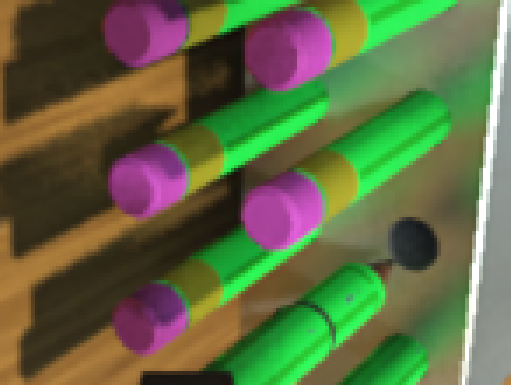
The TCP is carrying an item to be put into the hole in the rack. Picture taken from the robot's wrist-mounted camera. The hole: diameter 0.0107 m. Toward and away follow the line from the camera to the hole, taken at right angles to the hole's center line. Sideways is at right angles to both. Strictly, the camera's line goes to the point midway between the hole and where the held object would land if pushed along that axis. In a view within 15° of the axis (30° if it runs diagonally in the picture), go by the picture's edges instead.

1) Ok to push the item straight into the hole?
Yes. It's lined up and straight, so slide it straight in.
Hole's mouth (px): (412, 244)
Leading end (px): (391, 261)
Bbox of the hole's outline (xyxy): [386, 217, 439, 270]
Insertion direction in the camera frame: [0.53, -0.40, 0.75]
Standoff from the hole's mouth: 9.7 mm
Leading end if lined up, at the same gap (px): (391, 261)
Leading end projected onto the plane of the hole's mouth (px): (413, 244)
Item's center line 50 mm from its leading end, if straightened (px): (255, 373)
